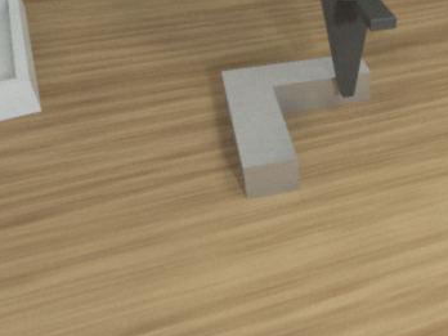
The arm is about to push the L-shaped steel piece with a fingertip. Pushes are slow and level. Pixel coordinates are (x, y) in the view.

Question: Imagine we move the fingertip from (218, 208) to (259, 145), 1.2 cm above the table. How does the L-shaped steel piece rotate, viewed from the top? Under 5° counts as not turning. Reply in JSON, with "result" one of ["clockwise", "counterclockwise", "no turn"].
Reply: {"result": "counterclockwise"}
